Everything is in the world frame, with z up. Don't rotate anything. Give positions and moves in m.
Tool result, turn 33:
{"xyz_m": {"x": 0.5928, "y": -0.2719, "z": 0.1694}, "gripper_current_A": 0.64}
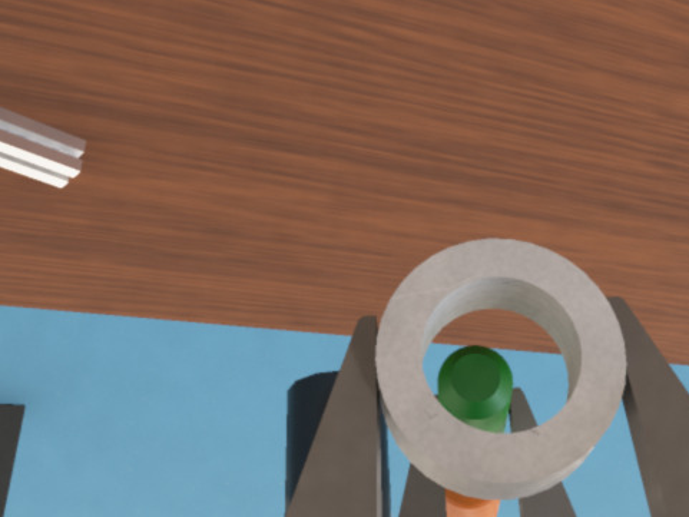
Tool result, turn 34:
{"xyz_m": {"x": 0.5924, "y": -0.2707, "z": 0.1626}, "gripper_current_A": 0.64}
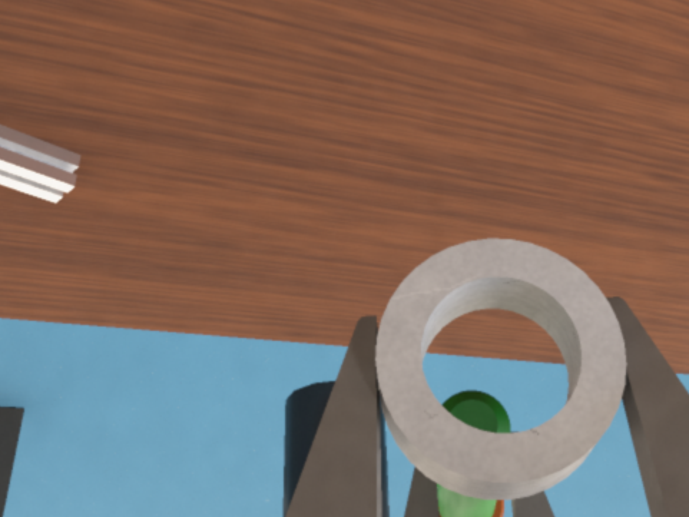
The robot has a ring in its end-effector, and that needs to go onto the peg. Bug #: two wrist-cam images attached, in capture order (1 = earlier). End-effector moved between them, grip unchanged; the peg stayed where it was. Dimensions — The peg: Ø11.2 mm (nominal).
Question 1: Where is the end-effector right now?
{"x": 0.5924, "y": -0.2707, "z": 0.1626}
